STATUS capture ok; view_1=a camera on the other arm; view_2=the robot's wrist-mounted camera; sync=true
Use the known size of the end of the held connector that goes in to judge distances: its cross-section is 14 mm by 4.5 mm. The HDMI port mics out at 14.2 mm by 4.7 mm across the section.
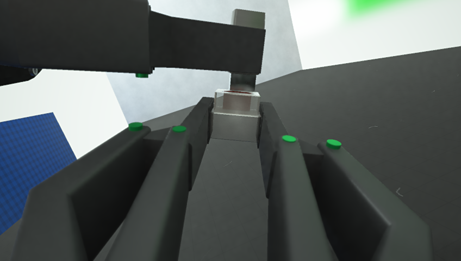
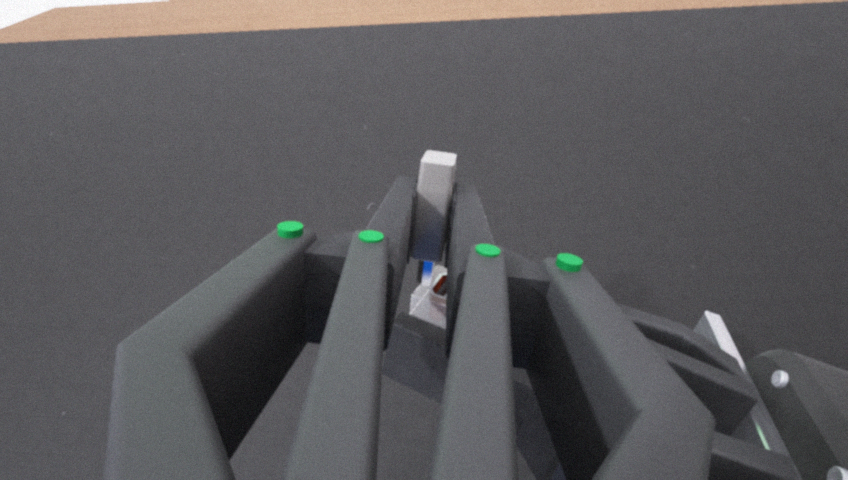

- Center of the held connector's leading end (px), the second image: [425, 275]
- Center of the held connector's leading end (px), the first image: [241, 90]
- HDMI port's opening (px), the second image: [444, 284]
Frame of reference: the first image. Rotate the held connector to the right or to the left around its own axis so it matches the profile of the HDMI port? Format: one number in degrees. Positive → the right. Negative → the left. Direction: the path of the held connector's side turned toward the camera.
-14.4
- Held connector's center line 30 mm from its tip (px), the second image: [436, 186]
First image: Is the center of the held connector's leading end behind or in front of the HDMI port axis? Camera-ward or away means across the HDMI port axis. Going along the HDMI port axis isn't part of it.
Behind
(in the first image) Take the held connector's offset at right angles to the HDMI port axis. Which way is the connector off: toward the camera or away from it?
Away from the camera, 7.1 mm.
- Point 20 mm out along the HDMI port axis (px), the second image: [452, 225]
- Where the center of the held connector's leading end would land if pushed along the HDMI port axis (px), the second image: [425, 275]
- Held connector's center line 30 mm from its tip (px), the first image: [246, 31]
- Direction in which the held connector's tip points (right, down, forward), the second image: [-0.10, 0.91, 0.41]
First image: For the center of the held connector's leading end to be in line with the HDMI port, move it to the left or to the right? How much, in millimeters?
Left, 1.8 mm
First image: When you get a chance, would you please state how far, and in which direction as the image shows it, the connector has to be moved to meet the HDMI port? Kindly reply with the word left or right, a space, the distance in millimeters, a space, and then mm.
left 1.8 mm
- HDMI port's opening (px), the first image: [237, 92]
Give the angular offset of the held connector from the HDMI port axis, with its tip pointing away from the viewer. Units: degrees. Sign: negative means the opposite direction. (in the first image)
0.0
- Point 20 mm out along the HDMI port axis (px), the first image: [241, 51]
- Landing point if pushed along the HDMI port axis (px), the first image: [241, 90]
